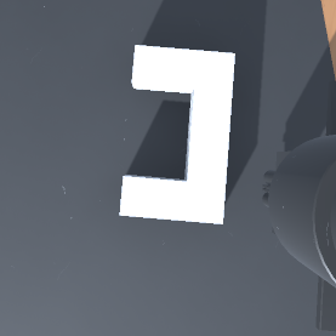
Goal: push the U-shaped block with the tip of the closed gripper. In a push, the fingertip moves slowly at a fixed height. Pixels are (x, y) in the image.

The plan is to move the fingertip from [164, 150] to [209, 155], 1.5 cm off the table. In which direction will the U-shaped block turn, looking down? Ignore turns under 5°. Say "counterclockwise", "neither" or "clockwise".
counterclockwise
